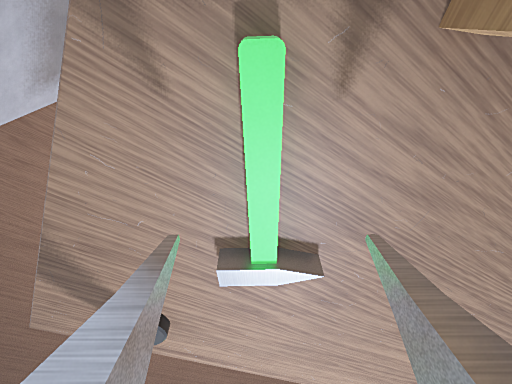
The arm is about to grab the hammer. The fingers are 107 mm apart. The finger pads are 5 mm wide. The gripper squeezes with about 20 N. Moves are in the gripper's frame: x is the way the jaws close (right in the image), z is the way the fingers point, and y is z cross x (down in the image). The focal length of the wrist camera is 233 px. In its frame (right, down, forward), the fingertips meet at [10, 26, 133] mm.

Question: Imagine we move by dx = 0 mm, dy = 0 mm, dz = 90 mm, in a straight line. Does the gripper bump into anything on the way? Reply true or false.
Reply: true

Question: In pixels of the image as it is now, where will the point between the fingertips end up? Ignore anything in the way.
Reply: [266, 159]

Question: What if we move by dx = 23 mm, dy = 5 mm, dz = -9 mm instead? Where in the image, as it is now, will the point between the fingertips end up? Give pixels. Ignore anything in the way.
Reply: [314, 255]

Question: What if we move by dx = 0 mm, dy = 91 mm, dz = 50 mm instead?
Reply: [265, 261]

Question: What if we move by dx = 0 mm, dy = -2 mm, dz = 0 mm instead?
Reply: [272, 234]
